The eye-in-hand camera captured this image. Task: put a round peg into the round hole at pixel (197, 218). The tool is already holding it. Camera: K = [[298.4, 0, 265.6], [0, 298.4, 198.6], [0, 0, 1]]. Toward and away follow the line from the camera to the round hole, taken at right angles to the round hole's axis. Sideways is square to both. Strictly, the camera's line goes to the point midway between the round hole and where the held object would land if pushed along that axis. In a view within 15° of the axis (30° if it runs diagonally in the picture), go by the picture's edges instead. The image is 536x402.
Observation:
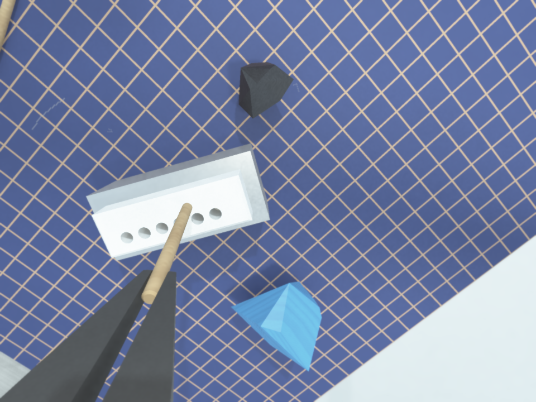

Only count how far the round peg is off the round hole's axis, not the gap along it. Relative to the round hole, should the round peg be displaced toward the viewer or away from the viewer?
Away from the viewer
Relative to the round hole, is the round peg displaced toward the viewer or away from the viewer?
Toward the viewer
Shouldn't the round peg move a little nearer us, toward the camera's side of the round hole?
No
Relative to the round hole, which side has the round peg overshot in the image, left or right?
Left
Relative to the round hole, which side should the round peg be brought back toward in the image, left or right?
Right
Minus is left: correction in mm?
8 mm
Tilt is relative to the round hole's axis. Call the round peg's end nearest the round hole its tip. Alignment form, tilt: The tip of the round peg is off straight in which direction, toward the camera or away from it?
The tip is off straight by 3° toward the camera.
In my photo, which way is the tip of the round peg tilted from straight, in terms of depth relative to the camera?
Toward the camera
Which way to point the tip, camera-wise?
Away from the camera.
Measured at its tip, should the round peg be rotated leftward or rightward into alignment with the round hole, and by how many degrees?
Rightward, 5°
